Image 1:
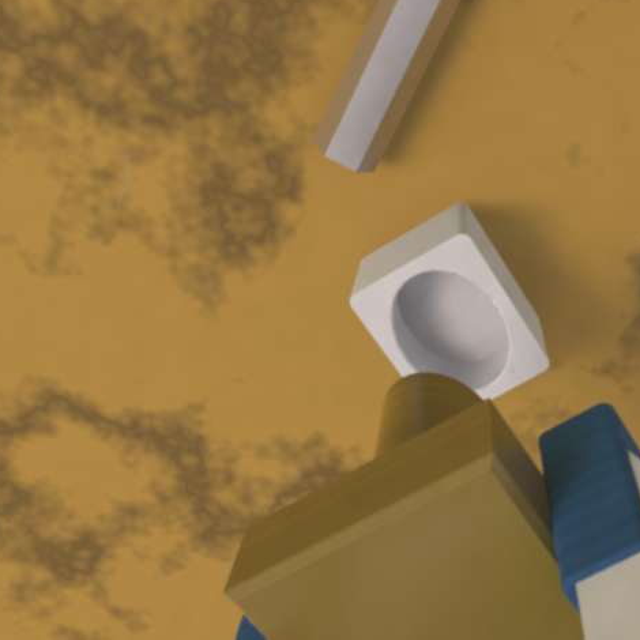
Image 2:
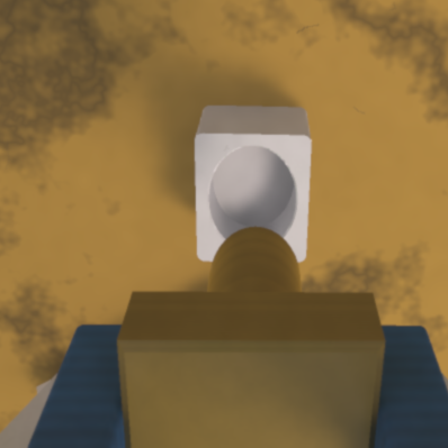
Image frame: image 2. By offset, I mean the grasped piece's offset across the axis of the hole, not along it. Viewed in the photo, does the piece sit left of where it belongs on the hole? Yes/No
No

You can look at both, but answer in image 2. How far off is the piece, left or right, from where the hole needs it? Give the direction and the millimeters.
1.2 mm right
